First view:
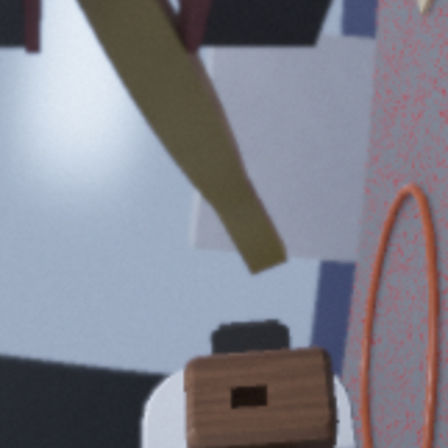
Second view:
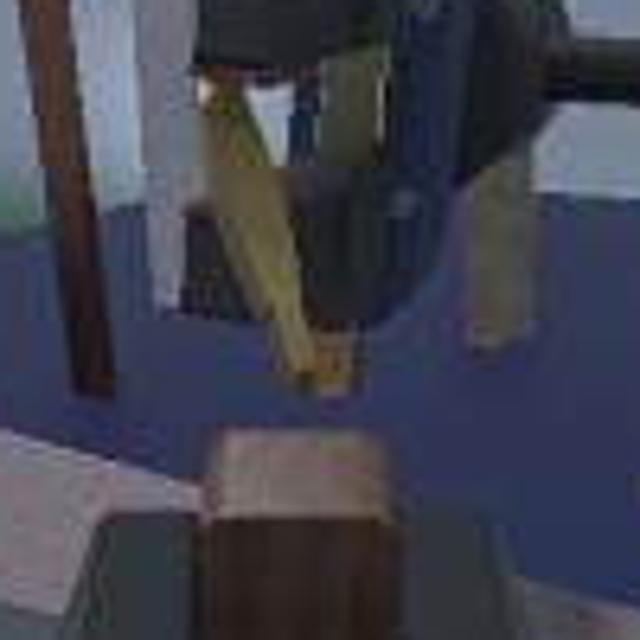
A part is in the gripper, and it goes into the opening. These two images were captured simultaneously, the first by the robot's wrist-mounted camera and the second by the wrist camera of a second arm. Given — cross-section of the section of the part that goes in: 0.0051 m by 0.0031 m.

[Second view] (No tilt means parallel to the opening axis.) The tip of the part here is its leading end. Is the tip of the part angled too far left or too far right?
Too far right

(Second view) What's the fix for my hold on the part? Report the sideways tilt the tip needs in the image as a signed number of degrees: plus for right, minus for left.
-13°

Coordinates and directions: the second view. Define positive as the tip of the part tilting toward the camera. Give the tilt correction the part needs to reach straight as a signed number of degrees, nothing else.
22

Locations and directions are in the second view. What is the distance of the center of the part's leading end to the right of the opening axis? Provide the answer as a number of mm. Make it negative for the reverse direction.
0

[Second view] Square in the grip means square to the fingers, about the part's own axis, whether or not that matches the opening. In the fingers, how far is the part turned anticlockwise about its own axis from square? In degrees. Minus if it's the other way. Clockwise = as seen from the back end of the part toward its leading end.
-9

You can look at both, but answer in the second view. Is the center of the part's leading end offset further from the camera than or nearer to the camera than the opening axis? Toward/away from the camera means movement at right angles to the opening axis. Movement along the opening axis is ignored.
further

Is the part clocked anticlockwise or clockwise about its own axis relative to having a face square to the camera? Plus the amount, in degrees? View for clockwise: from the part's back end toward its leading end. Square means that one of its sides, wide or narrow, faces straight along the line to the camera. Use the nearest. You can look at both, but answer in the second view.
Hard to tell from this view: probably between 3° clockwise and 32° anticlockwise. A closer look or another angle would help.
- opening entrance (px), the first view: (249, 396)
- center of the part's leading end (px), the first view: (269, 261)
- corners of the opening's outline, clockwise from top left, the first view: (230, 387), (266, 384), (268, 405), (231, 408)
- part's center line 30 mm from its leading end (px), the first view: (165, 75)
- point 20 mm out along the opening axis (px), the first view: (246, 325)
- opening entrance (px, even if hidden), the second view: (304, 517)
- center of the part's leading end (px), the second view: (304, 383)
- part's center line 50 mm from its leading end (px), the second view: (219, 108)
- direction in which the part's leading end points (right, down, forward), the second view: [0.23, 0.83, -0.51]
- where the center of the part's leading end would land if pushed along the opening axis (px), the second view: (305, 544)
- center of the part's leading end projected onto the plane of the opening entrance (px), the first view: (269, 396)
